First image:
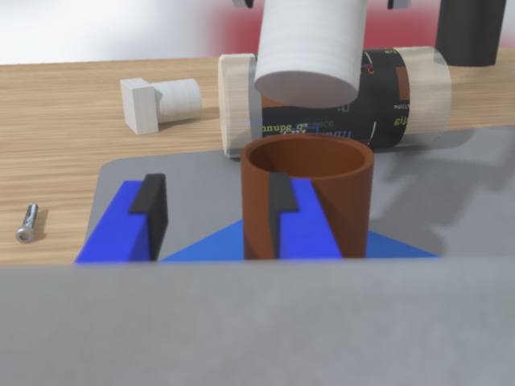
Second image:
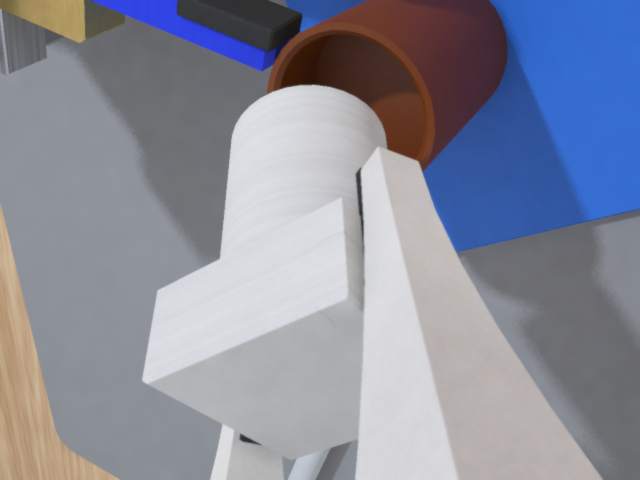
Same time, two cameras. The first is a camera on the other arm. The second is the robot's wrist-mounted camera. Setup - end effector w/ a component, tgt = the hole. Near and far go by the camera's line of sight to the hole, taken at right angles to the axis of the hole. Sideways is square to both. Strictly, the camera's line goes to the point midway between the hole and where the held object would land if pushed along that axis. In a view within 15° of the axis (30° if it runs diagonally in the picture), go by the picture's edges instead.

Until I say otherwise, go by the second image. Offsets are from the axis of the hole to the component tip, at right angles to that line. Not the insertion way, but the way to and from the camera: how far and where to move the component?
1.3 mm farther from the camera

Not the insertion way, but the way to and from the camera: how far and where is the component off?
1.3 mm too close to the camera

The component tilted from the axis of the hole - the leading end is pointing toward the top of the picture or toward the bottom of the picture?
up

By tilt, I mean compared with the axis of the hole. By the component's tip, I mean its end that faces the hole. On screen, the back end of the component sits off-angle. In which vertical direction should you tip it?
Up

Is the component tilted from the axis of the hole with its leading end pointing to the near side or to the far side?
far side

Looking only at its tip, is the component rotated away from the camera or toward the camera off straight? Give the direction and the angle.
Away from the camera, 11°
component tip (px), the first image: (305, 91)
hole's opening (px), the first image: (306, 153)
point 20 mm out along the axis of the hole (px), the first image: (308, 90)
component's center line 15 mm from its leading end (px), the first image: (310, 44)
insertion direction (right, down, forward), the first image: [0.02, 0.91, 0.42]
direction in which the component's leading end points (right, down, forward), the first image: [-0.13, 0.98, -0.14]
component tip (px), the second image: (309, 149)
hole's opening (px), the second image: (345, 118)
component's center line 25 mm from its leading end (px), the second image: (310, 242)
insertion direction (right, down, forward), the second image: [0.47, -0.47, 0.74]
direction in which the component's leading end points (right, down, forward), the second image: [-0.02, -0.75, 0.66]
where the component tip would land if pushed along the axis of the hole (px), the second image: (351, 117)
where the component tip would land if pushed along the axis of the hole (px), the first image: (303, 152)

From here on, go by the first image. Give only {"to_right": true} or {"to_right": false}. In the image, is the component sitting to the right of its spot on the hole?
{"to_right": false}

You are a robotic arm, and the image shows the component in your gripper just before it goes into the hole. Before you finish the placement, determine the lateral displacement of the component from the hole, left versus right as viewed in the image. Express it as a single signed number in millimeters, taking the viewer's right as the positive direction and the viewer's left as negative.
-0.9 mm

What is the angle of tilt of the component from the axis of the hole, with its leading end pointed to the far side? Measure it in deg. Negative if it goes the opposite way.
-33

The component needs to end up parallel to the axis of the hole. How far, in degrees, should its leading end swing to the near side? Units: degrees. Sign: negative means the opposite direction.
-33

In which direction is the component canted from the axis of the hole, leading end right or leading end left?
left

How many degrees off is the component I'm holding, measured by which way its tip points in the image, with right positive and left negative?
-5°
